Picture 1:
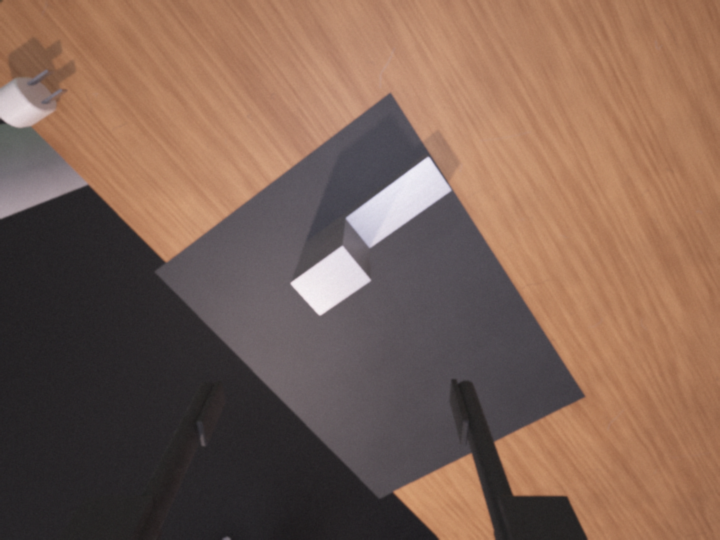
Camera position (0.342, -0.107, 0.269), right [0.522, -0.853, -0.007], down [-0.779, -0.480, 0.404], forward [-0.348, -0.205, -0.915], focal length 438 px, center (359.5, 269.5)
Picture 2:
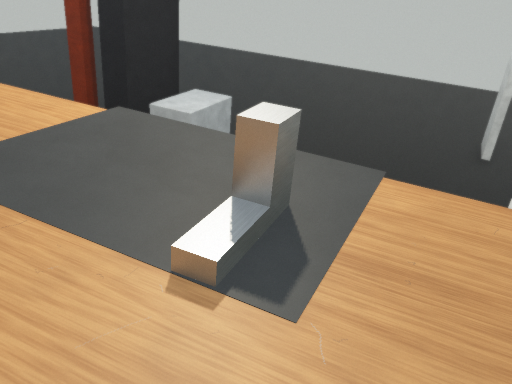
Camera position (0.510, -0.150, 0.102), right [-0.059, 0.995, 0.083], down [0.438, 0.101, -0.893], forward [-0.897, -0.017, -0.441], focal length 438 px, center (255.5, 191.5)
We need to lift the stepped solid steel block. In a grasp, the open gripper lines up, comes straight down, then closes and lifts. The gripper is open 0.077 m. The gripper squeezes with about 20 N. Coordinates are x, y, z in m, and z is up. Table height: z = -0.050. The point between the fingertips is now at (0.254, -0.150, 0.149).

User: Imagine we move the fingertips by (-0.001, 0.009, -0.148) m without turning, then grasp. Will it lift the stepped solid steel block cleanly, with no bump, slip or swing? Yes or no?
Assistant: No

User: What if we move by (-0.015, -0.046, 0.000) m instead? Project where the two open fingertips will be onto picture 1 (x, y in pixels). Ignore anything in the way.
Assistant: (320, 469) and (526, 469)

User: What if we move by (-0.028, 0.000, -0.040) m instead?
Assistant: (224, 374) and (396, 373)

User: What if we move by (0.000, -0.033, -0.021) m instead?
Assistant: (314, 390) and (507, 389)

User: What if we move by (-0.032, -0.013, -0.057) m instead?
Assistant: (254, 370) and (411, 369)
